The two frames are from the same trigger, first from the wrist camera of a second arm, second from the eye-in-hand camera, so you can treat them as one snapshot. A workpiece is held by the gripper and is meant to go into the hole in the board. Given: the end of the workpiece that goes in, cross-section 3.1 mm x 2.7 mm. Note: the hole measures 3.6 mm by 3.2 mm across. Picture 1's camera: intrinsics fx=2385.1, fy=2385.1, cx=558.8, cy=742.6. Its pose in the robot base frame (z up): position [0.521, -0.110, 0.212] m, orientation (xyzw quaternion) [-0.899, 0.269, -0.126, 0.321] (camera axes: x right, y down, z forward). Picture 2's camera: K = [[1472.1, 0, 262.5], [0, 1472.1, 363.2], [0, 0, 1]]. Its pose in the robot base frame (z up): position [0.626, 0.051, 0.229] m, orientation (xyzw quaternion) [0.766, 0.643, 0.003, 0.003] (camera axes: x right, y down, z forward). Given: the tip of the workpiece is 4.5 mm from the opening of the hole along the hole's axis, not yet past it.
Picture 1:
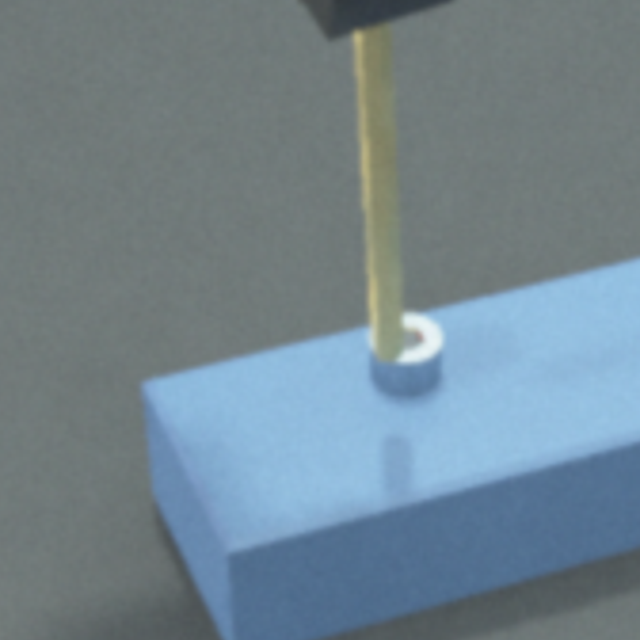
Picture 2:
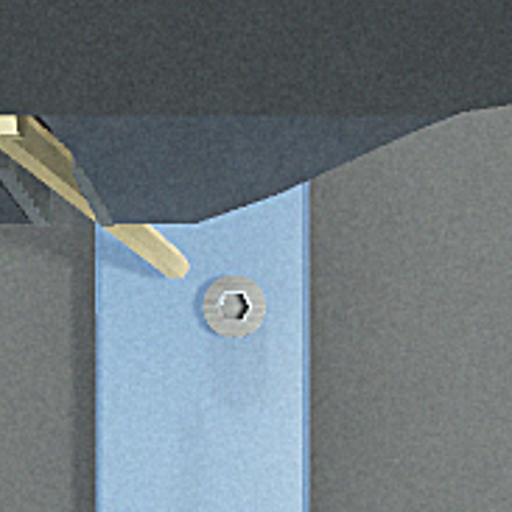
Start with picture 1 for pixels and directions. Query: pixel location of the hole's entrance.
(405, 337)
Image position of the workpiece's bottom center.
(388, 353)
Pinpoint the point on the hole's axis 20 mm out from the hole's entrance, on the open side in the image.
(406, 174)
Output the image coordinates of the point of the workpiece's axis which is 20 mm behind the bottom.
(381, 202)
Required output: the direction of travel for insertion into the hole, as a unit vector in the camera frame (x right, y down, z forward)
[-0.05, 0.64, 0.76]
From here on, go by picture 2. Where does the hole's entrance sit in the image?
(234, 306)
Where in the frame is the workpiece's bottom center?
(176, 267)
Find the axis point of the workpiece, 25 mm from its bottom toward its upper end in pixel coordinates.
(136, 233)
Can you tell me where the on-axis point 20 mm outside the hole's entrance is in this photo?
(230, 300)
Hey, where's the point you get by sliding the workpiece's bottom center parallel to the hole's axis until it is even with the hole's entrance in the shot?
(179, 269)
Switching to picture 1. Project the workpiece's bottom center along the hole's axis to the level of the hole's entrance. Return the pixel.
(388, 388)
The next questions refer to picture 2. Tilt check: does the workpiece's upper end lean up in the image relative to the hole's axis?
yes
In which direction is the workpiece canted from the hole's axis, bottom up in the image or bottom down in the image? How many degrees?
4 deg down
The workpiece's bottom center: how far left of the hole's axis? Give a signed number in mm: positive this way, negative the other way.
7
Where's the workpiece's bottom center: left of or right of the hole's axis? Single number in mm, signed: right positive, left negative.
-7
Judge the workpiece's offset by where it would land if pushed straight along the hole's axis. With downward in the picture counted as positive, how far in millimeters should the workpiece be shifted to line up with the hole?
+4 mm
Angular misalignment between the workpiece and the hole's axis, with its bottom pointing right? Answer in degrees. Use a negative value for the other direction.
6
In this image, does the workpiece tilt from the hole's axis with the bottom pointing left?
no
